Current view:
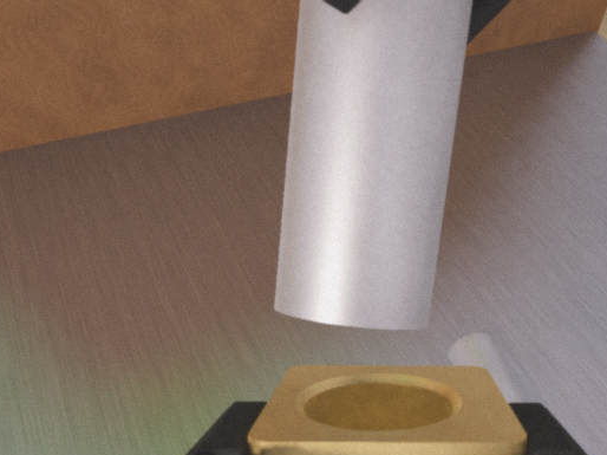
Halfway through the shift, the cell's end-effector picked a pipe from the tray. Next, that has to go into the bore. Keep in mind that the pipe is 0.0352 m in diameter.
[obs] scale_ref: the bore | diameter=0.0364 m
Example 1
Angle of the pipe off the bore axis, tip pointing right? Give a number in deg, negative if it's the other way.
-7.0

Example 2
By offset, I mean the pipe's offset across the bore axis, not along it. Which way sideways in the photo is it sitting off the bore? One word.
left

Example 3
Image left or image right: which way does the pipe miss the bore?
Image left

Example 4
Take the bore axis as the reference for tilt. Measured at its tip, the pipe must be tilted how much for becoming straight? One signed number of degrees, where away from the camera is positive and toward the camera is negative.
+4.9°

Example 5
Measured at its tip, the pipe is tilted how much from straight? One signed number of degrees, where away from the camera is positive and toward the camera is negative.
-4.9°
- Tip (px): (352, 316)
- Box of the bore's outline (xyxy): [303, 375, 453, 427]
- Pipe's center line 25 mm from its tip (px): (364, 204)
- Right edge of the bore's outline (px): (452, 397)
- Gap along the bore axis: 20.6 mm
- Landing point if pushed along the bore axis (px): (353, 400)
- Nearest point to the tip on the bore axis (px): (378, 315)
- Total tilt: 8.5°
